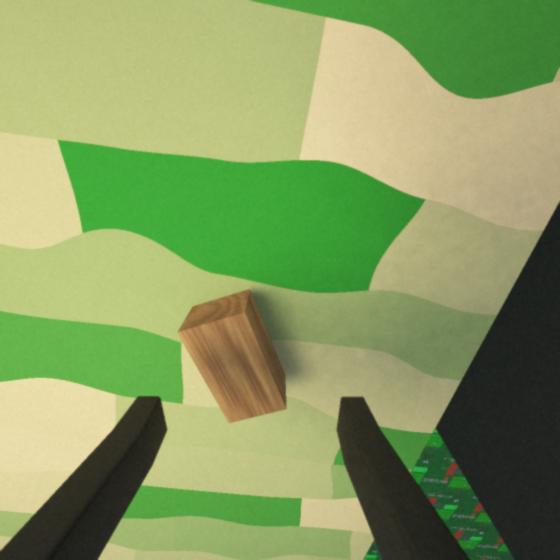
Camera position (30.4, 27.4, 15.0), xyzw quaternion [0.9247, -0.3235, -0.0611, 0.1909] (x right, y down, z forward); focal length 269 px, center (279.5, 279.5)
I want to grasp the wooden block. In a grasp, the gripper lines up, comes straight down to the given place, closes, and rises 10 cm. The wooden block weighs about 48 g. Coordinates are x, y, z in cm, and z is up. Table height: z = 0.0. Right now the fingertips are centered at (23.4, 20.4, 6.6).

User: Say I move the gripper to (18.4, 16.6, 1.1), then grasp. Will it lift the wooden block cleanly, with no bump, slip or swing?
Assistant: No

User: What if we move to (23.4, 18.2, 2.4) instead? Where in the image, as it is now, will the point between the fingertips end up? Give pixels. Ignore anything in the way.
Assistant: (281, 374)

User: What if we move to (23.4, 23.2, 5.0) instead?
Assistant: (214, 348)

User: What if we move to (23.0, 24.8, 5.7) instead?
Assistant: (177, 341)

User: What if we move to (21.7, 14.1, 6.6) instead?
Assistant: (306, 496)

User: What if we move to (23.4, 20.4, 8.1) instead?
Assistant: (248, 447)

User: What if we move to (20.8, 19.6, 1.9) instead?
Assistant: (235, 376)

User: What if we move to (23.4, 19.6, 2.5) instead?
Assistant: (267, 362)
